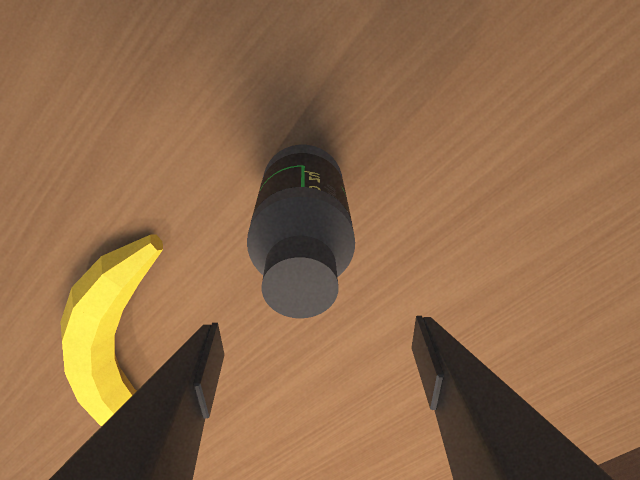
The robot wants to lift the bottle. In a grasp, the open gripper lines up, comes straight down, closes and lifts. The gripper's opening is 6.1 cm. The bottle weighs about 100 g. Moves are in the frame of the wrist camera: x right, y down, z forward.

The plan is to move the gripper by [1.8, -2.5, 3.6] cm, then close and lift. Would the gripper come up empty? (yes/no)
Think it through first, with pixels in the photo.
Open fingertips: [288, 255] and [435, 250]
Their height above the table: 7.8 cm
Way in: a finger hits the bottle at [283, 302].
Answer: yes
